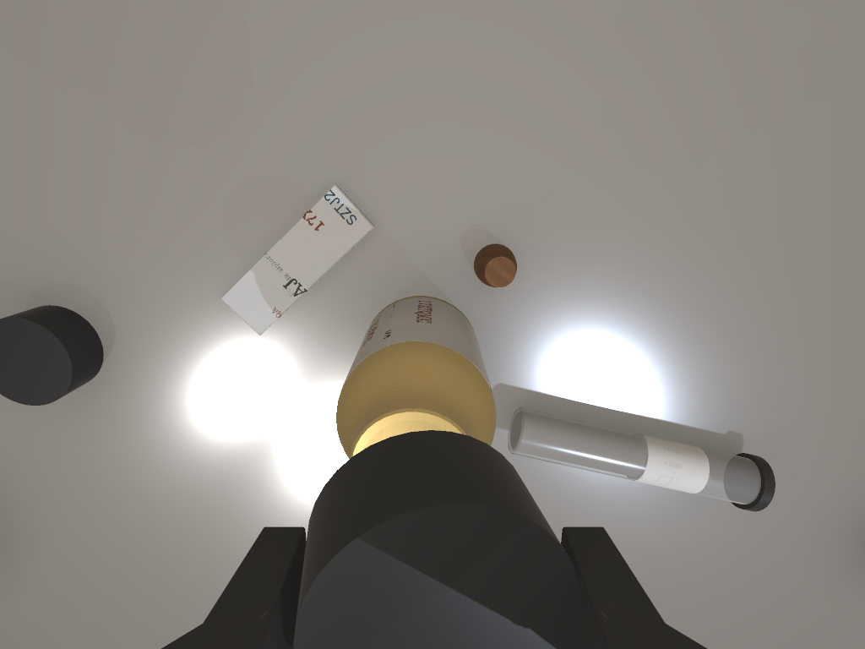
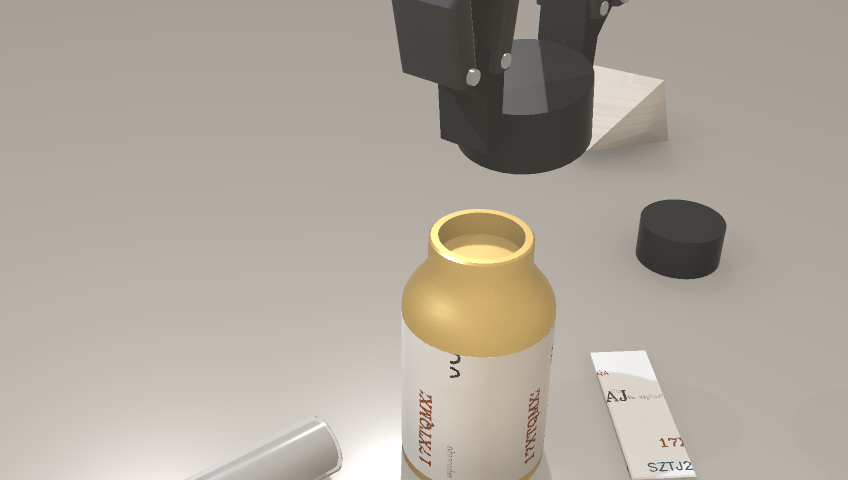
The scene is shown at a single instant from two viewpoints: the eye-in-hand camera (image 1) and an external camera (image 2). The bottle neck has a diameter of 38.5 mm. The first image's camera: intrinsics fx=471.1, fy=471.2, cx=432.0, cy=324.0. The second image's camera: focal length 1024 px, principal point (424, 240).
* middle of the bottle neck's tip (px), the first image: (413, 467)
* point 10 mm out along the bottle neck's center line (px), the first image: (411, 487)
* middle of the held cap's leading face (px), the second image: (523, 133)
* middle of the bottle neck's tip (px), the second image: (481, 235)
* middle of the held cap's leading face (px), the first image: (422, 531)
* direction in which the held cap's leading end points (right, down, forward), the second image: [0.07, 0.75, 0.65]
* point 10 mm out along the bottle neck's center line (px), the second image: (482, 211)
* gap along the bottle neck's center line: 47 mm
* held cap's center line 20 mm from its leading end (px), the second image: (523, 81)
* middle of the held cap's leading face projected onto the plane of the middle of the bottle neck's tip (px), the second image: (515, 256)
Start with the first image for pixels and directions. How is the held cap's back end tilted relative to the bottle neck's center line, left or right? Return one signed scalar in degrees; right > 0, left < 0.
9.4
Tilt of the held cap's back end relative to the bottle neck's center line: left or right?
right
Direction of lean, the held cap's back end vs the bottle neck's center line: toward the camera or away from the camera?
toward
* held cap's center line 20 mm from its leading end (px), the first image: (441, 618)
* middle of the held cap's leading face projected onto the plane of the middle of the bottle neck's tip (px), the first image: (425, 416)
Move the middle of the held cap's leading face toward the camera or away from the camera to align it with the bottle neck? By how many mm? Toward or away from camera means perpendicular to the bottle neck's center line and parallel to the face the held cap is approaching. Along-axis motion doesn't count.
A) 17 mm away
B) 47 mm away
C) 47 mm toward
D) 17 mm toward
A
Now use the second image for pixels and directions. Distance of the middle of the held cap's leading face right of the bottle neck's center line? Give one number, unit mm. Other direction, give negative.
12
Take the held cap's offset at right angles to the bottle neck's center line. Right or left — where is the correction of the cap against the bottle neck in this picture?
Left
